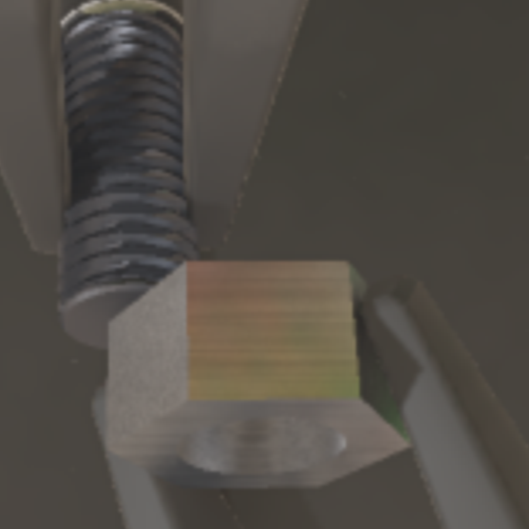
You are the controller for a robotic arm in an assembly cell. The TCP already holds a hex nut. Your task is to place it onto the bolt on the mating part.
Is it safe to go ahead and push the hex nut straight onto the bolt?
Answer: No. Swing the hex nut's back end 2° right, pivoting on its leading end. Move the hex nut 16 mm left and 7 mm to the far side. Then guide it straight on.
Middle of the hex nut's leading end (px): (255, 320)
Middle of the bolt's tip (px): (131, 321)
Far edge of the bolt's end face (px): (135, 350)
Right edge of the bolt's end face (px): (198, 317)
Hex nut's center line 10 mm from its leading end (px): (258, 394)
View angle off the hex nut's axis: 64°
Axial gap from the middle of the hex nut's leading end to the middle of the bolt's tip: 5 mm
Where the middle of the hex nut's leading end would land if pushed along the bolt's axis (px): (252, 288)
